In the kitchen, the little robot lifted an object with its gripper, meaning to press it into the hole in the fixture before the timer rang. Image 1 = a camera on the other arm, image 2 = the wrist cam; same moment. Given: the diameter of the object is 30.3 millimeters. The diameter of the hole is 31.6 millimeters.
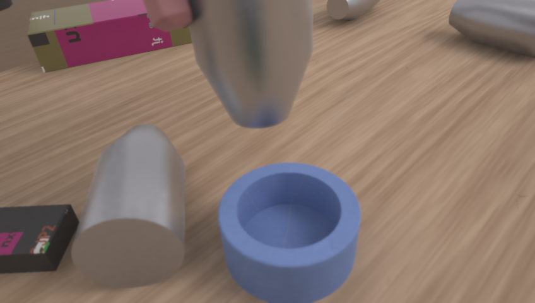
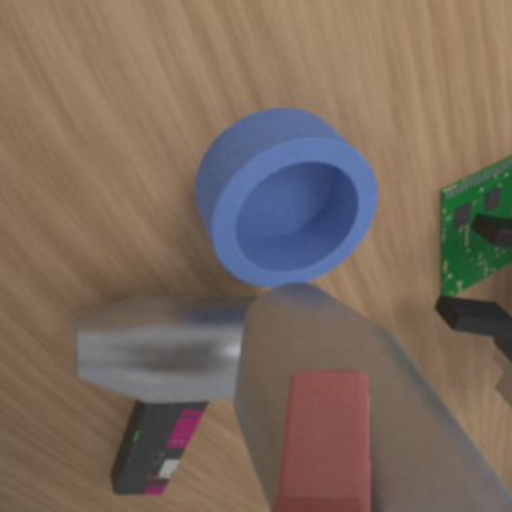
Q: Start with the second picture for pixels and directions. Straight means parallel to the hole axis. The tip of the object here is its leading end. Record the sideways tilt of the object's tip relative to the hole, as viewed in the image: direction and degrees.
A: Right, 3°
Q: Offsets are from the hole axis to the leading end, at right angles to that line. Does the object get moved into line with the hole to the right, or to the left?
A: right
